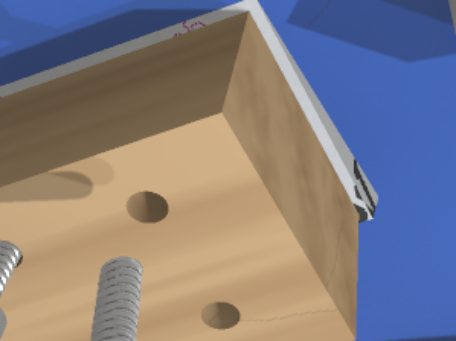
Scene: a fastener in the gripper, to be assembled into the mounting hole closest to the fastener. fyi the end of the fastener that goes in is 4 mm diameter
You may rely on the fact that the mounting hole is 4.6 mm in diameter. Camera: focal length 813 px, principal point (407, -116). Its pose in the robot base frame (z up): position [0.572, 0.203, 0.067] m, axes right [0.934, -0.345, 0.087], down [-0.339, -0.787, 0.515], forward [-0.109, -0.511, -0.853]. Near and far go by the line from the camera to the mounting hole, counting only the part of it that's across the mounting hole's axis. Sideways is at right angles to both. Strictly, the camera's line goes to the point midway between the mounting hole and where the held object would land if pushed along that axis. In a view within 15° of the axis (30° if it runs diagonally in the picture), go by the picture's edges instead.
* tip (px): (121, 269)
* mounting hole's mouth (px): (147, 207)
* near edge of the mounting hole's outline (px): (152, 192)
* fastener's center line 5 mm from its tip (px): (116, 316)
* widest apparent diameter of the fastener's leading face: 42 px
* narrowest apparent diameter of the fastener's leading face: 28 px
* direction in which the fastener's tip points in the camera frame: [-0.21, -0.42, 0.88]
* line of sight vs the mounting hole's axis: 46 degrees
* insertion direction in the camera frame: [-0.04, -0.39, 0.92]
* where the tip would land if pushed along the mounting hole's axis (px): (150, 186)
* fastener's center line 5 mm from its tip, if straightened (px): (105, 315)
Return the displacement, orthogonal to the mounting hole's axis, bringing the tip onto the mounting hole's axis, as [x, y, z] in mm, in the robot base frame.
[-1.8, -2.5, 0.4]
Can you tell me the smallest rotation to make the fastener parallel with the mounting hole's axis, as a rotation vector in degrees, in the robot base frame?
[-6, -8, 1]
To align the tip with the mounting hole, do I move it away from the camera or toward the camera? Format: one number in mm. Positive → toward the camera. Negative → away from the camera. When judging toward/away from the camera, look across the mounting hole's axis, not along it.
-3
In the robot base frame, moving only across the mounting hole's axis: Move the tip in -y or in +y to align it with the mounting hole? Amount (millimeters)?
-y, 3 mm
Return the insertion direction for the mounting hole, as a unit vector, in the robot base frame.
[0.00, -0.15, -0.99]
